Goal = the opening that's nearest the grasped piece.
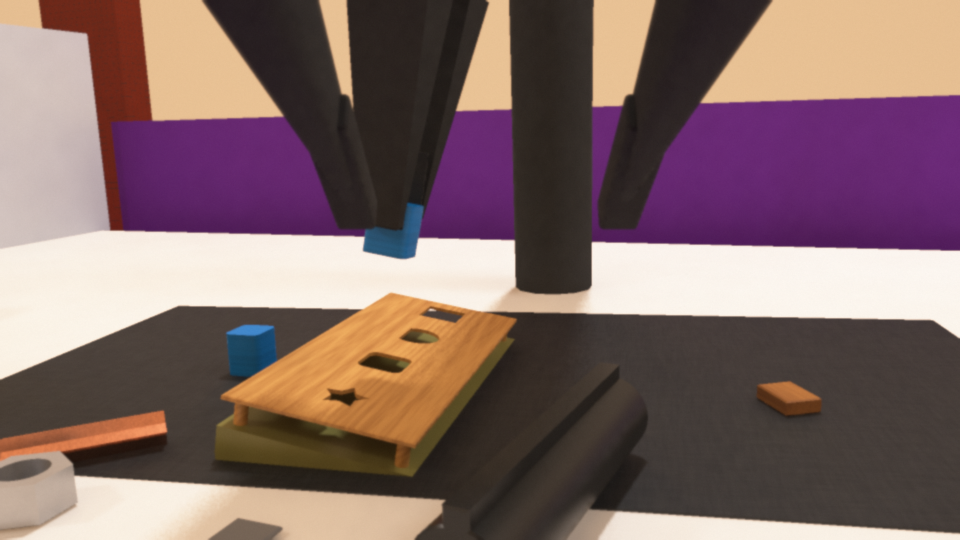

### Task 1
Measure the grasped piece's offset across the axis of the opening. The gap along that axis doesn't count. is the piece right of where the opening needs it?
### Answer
no

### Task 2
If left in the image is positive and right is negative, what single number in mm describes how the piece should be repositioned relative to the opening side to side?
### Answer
-3.8 mm

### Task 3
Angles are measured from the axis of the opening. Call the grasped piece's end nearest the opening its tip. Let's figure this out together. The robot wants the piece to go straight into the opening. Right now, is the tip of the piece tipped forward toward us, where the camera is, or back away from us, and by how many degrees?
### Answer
Forward toward us, 5.4 degrees.

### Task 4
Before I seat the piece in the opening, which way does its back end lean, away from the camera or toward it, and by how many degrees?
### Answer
Away from the camera, by 5.4 degrees.

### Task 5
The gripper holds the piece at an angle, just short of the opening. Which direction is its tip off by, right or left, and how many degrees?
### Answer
Left, 2.2 degrees

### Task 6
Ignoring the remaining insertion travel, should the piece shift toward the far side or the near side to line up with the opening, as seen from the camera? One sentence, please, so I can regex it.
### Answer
It should shift toward the far side.
